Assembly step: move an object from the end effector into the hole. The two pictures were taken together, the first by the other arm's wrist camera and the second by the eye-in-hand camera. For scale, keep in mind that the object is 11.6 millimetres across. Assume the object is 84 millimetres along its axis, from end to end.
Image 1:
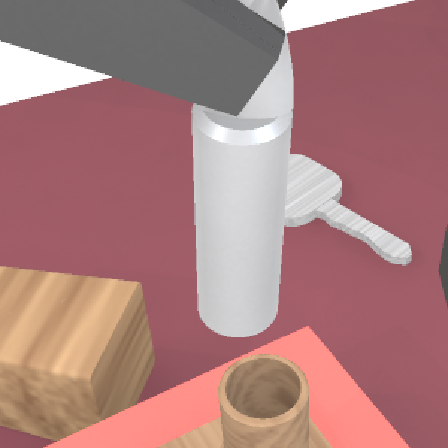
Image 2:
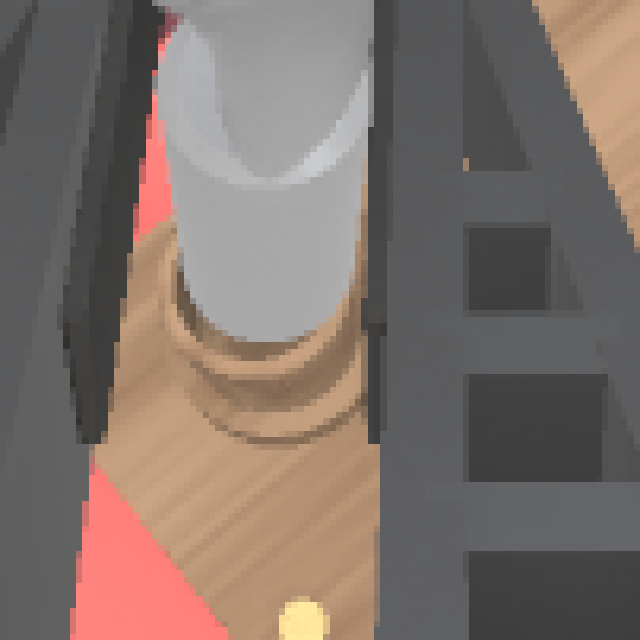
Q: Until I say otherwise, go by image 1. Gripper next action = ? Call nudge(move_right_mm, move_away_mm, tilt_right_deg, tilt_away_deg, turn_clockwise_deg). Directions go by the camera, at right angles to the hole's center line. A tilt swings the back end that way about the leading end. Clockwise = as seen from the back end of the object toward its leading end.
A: nudge(3.2, 2.1, -4, 5, 0)
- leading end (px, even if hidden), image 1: (237, 310)
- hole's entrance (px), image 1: (263, 387)
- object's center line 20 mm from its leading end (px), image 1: (239, 214)
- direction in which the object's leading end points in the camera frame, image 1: [-0.03, 0.66, 0.75]
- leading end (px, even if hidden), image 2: (268, 263)
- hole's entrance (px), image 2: (253, 279)
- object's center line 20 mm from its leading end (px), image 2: (266, 176)
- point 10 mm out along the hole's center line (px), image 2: (242, 256)
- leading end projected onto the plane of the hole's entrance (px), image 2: (288, 313)
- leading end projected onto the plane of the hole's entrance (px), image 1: (244, 399)
